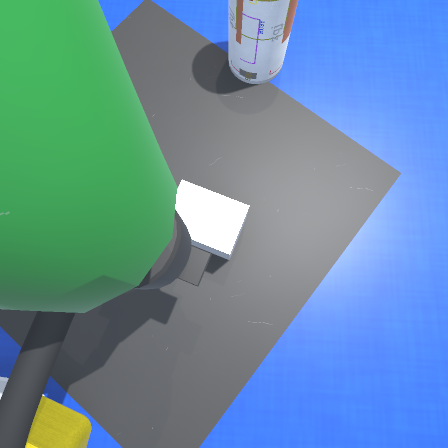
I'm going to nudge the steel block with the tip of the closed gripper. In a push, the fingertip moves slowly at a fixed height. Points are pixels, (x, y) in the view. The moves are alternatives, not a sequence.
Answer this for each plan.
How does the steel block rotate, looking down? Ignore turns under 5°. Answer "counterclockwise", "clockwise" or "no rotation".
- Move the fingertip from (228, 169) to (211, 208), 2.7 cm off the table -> no rotation
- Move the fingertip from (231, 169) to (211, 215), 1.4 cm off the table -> no rotation
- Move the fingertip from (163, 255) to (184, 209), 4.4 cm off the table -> clockwise
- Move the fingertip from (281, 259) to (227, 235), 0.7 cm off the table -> no rotation
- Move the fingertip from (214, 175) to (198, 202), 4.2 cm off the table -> counterclockwise
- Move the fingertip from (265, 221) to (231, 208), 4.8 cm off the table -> counterclockwise
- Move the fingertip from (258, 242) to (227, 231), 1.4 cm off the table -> no rotation
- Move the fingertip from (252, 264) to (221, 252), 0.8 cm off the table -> clockwise
